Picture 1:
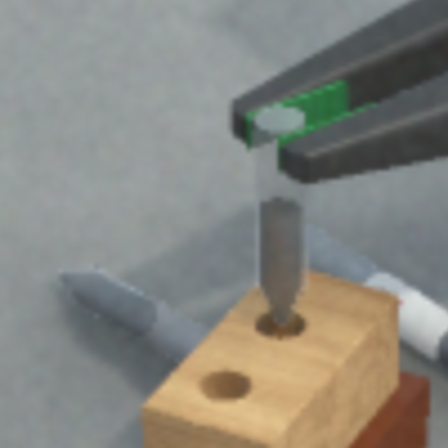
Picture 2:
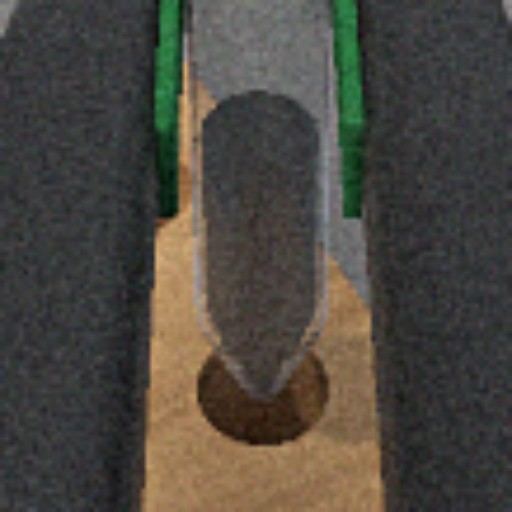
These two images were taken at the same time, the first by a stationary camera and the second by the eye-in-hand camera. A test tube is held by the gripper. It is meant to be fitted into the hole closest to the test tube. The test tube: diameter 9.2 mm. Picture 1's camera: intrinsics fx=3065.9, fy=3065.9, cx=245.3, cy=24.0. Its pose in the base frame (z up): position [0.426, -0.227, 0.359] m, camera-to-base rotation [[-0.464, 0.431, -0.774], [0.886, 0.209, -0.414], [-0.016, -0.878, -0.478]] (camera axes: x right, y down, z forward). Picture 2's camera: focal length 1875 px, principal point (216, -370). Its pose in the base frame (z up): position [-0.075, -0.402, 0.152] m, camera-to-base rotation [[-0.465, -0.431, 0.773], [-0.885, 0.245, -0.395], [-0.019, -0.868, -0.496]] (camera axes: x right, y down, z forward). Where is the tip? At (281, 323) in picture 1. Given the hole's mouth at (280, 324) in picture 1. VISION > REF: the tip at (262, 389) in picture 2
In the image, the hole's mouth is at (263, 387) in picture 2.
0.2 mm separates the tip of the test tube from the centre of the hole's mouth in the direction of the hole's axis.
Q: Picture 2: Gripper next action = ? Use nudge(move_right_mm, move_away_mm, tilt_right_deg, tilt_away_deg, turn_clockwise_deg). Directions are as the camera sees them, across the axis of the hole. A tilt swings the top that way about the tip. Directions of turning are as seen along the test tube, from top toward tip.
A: nudge(0.1, 0.2, 0, 0, 0)
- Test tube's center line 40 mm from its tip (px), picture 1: (279, 138)
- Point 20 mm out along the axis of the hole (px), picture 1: (279, 233)
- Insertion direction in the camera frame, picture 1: [0.02, 0.88, 0.48]
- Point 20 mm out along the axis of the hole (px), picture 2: (261, 188)
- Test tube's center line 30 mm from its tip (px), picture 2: (258, 76)
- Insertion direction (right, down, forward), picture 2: [0.02, 0.87, 0.50]
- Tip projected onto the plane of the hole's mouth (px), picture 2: (262, 390)
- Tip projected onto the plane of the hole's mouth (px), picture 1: (281, 324)
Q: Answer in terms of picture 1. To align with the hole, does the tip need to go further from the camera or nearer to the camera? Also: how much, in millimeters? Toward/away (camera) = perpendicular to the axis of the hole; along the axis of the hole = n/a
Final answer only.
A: 0.0 mm
